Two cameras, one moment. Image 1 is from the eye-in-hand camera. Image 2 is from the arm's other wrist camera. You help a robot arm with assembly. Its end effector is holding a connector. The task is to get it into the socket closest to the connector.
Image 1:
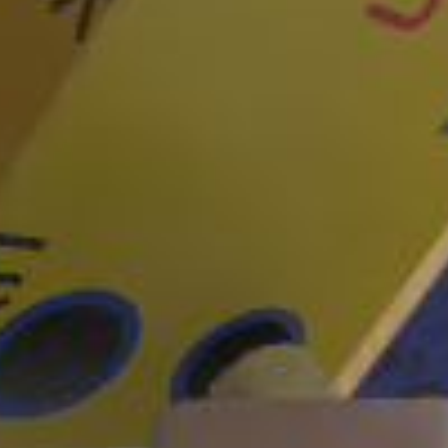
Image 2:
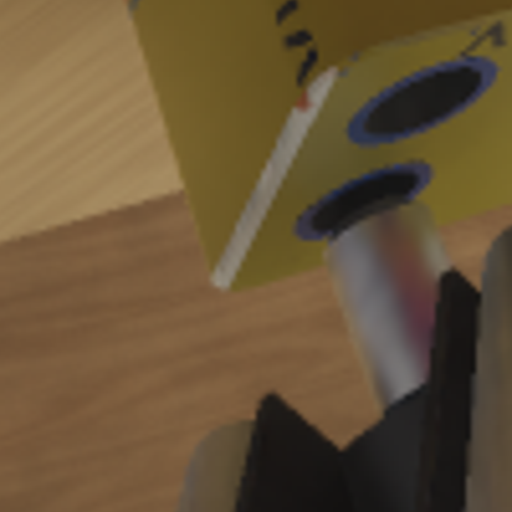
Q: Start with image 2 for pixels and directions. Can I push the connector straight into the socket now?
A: Yes. It's lined up and straight, so slide it straight in.
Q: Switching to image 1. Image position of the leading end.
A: (248, 375)
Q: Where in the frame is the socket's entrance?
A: (239, 364)
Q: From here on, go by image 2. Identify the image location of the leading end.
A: (371, 216)
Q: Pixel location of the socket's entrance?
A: (364, 201)
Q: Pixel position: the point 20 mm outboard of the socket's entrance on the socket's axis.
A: (469, 482)
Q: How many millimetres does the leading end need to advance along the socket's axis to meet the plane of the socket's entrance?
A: 1.3 mm
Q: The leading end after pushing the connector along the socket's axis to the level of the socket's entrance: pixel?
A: (365, 200)
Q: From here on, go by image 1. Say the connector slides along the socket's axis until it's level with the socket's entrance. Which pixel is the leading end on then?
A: (238, 363)
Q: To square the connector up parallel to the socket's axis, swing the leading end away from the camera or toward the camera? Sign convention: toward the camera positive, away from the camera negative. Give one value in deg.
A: 0
